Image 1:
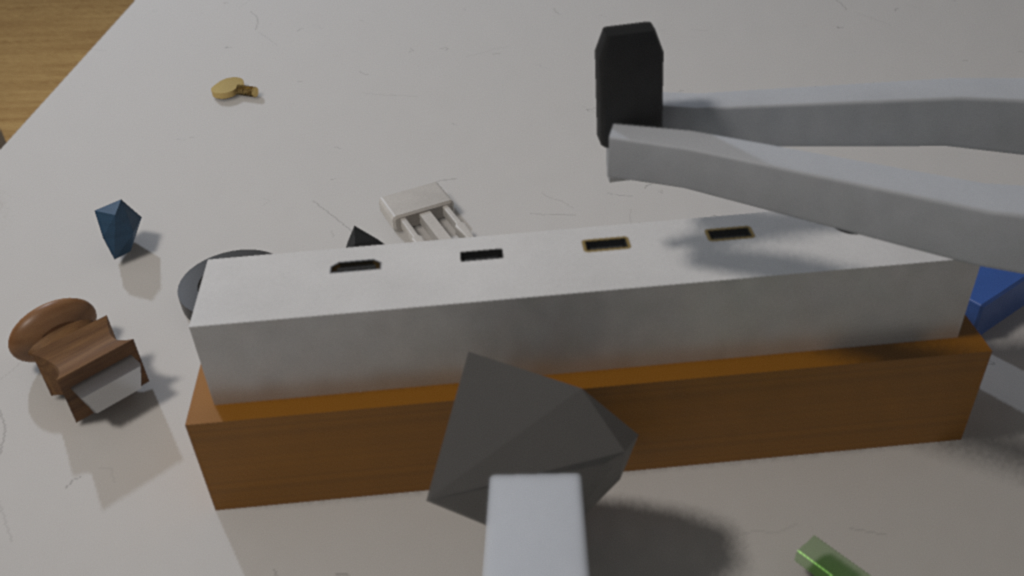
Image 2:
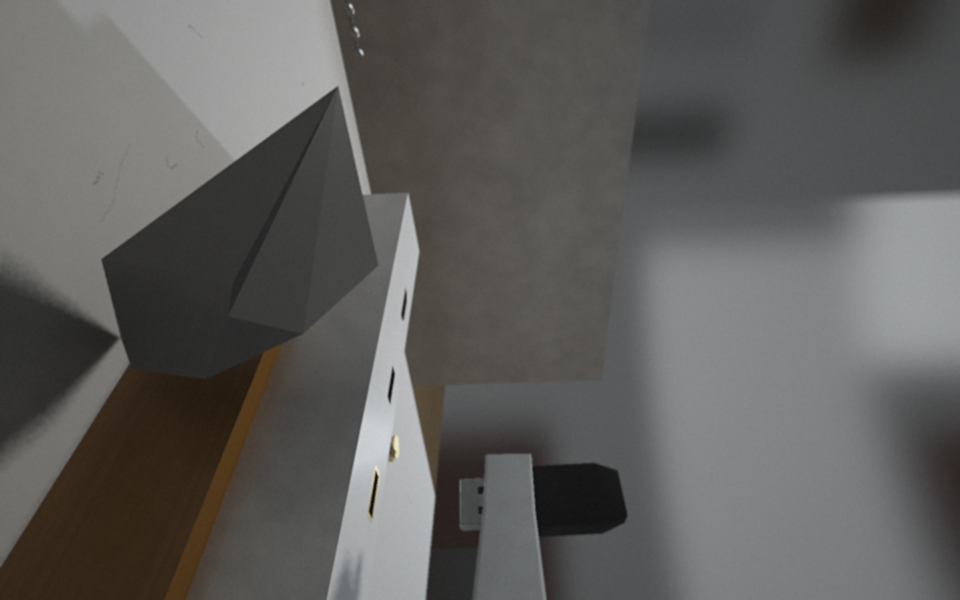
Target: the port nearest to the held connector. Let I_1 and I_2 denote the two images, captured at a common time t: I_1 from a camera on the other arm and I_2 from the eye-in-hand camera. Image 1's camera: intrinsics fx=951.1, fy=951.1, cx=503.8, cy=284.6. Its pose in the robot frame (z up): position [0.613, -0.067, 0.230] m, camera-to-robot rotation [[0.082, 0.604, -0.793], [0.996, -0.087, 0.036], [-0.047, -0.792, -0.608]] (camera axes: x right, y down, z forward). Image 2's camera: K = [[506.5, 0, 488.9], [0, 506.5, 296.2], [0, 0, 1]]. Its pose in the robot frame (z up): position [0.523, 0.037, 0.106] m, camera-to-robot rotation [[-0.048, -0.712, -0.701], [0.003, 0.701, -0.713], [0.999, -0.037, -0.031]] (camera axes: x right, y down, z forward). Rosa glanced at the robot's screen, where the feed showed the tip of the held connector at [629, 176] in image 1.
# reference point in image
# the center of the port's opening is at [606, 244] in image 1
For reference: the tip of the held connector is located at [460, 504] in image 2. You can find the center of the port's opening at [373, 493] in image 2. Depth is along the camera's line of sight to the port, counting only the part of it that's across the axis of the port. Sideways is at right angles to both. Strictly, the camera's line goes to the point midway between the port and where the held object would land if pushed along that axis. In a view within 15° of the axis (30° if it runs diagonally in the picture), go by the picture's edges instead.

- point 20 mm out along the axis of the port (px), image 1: [607, 186]
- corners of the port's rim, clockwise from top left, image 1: [584, 241], [625, 237], [628, 247], [586, 250]
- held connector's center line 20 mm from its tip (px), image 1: [629, 110]
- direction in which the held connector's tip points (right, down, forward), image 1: [0.08, 0.79, 0.60]
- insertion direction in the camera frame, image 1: [0.05, 0.79, 0.61]
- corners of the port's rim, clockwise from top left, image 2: [375, 468], [378, 476], [371, 519], [368, 511]
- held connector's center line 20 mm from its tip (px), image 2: [535, 500]
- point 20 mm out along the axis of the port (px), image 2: [444, 491]
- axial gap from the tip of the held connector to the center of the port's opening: 24.9 mm
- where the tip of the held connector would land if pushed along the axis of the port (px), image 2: [367, 506]
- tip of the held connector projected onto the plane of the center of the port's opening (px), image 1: [626, 249]
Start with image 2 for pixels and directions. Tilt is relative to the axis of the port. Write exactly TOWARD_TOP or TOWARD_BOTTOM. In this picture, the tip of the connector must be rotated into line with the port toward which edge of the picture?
TOWARD_TOP
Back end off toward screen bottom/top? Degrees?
Toward screen top, 2°
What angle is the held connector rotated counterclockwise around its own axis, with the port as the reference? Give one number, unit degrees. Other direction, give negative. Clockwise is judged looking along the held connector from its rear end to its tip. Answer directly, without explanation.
+2
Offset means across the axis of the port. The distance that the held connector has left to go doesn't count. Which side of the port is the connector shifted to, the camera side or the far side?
The camera side, 5.6 mm.
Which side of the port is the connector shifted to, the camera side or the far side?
The camera side, 5.6 mm.
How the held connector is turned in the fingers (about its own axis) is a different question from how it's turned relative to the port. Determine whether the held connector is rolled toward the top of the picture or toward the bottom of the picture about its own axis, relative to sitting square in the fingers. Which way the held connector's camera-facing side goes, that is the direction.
down
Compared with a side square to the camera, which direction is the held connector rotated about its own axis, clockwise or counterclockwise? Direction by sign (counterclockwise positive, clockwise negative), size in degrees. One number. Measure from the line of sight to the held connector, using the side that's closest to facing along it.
-22
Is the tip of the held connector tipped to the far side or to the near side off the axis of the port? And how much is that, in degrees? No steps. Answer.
near side, 1 degree
